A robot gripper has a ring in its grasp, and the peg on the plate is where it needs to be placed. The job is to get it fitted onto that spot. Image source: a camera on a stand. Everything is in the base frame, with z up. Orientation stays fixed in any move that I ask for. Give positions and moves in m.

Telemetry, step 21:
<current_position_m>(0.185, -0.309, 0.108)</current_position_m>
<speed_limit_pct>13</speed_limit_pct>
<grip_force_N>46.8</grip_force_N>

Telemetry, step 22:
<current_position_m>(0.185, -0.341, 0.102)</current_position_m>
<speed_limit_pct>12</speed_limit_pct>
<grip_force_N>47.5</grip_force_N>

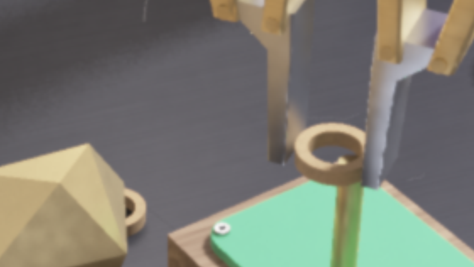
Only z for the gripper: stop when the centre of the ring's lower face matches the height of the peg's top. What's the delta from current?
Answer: (0.000, 0.000, 0.000)
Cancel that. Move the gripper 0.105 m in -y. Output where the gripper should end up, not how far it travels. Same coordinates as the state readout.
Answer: (0.185, -0.446, 0.102)
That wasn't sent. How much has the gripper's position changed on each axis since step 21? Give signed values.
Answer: (0.000, -0.032, -0.006)
